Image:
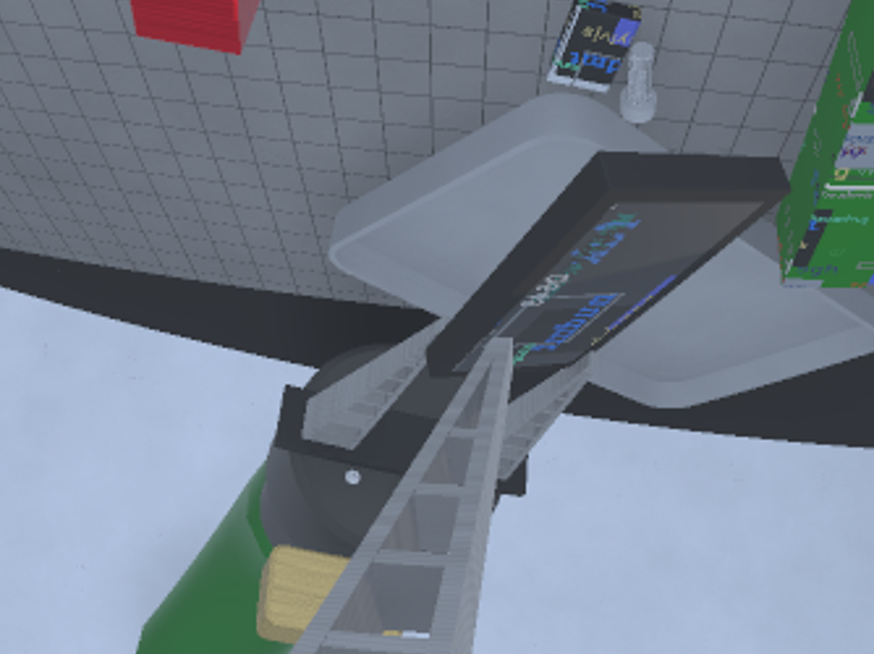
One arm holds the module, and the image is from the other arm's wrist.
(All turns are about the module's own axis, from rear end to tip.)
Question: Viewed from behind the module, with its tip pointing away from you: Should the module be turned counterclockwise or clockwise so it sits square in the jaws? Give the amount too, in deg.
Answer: Counterclockwise, 17°
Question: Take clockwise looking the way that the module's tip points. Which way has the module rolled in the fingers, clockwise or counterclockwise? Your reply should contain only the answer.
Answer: Clockwise
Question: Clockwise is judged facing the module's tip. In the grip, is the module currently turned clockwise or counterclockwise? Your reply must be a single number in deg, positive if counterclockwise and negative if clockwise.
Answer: 17
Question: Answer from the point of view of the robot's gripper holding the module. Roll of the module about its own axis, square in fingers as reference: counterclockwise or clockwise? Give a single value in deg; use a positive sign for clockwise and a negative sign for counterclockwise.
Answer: 17
